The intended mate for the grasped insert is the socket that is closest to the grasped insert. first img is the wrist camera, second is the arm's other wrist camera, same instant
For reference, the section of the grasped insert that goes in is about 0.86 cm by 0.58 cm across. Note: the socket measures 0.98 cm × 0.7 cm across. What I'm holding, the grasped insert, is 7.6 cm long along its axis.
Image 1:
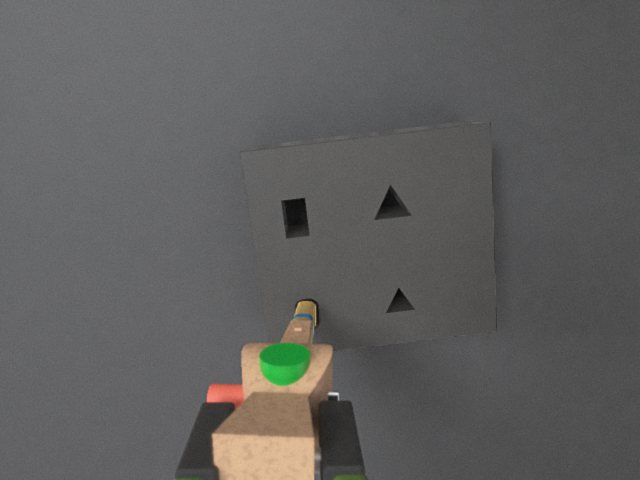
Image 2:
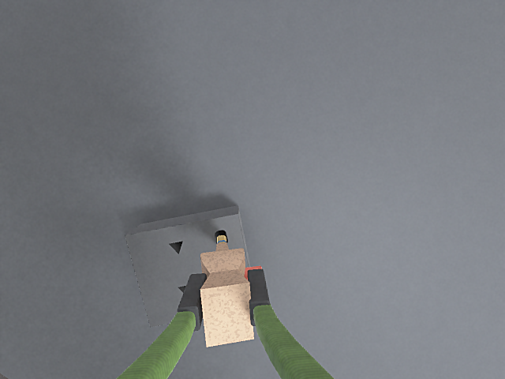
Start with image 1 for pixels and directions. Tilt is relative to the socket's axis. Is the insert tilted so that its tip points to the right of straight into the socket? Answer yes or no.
yes
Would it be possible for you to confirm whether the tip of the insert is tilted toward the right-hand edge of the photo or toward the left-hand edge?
It is tilted toward the right-hand edge.
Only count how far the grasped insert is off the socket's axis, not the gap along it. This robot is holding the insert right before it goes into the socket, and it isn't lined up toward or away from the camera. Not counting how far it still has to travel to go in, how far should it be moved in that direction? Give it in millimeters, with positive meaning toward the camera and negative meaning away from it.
-2 mm
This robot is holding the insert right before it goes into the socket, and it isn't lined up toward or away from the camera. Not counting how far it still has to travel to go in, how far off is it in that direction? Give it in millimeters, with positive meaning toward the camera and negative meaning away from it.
+2 mm
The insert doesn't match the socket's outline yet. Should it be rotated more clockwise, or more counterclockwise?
It should be rotated more counterclockwise.
